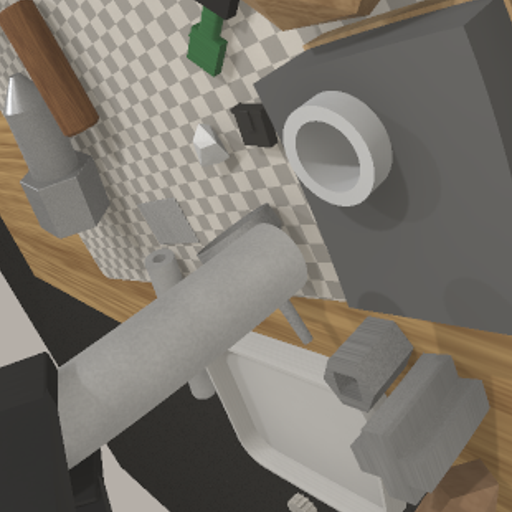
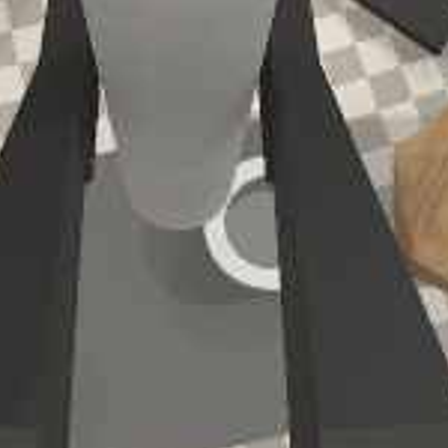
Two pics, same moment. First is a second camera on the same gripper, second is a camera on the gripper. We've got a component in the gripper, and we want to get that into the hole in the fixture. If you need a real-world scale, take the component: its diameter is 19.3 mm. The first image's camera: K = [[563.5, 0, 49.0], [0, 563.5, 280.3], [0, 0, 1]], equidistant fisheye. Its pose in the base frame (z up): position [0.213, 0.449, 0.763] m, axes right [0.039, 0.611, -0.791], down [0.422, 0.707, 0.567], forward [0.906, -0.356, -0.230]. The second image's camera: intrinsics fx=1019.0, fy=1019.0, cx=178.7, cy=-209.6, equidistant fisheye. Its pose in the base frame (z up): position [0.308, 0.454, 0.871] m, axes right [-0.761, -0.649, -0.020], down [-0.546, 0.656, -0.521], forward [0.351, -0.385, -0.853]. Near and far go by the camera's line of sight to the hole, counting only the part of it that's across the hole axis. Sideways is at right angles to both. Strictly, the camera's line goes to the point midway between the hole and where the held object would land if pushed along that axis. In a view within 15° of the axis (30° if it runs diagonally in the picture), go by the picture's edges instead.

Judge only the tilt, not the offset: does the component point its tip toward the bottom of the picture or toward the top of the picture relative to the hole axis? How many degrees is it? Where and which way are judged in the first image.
2° down

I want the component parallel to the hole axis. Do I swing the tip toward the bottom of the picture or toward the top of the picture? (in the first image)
up

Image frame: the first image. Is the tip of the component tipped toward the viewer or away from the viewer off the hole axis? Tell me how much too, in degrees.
1° toward

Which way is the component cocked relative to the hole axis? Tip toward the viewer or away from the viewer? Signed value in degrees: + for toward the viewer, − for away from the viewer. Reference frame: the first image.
1

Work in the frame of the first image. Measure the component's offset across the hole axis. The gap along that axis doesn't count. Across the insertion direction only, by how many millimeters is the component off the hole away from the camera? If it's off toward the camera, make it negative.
+16.1 mm
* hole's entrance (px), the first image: (326, 157)
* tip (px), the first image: (278, 257)
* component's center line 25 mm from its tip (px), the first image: (206, 313)
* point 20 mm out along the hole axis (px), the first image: (278, 198)
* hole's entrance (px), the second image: (273, 221)
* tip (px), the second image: (179, 178)
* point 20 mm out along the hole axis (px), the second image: (281, 208)
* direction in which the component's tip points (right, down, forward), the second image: [0.00, 0.56, 0.83]
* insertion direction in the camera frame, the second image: [0.02, 0.52, 0.85]
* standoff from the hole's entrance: 19.9 mm
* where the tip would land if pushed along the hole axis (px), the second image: (181, 194)
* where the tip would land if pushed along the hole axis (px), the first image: (323, 215)

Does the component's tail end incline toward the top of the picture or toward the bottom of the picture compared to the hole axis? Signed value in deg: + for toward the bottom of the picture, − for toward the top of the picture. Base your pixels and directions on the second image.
-2

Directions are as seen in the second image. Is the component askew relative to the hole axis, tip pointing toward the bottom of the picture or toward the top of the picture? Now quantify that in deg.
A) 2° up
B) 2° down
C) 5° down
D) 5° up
B

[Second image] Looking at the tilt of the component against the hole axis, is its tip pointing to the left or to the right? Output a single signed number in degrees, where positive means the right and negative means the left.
-1
